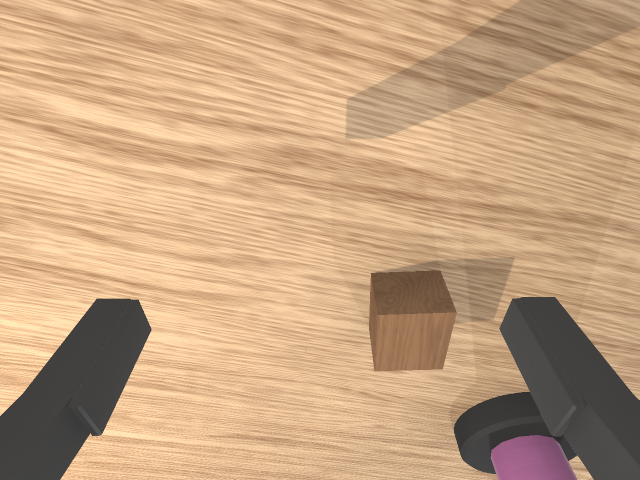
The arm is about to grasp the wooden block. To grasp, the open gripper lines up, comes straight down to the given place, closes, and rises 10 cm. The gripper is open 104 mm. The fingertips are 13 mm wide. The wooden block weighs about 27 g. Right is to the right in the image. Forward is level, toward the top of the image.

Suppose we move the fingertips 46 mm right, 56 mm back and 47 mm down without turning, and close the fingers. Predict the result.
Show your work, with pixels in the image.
Open fingertips: (311, 319) and (525, 318)
Their height above the table: 23 mm
Way in: clear.
The fingers overlap it by 6 mm from their tips.
Width at the pads: 35 mm
Once gripped, the pads press on it head-on.
Weight: about 27 g
Center of mass: (407, 321), 12 mm horizontally from the middle of where it's gripped
The pads can hold that.
Answer: It's held firmly, and lifts cleanly.

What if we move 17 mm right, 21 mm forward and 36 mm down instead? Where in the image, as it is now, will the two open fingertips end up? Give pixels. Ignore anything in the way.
(219, 190) and (531, 188)

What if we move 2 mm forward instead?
(144, 309) and (506, 308)
